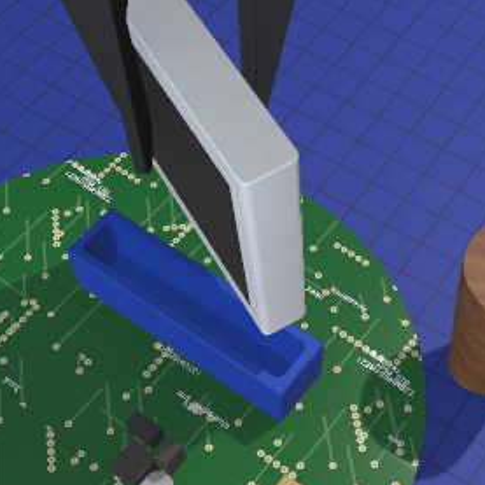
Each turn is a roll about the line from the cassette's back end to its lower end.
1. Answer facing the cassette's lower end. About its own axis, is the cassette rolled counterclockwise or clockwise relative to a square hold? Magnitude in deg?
clockwise, 30.2°
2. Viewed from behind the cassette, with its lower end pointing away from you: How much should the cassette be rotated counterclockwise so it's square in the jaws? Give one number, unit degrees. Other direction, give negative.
-30.2
